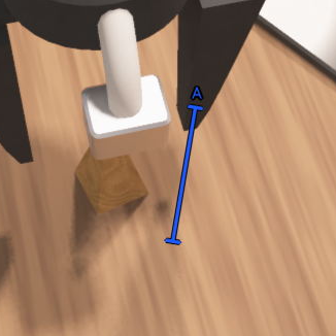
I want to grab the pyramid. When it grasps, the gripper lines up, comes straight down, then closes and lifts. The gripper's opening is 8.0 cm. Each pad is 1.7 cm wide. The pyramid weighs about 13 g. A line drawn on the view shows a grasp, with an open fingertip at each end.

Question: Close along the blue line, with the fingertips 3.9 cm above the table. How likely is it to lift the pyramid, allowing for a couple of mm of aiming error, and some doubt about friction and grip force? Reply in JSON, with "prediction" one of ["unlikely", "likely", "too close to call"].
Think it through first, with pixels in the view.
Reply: Open fingertips: (172, 241) and (195, 107)
Way in: clear.
Between the pads: nothing. They close 2.4 cm to the side of it.
Answer: {"prediction": "unlikely"}
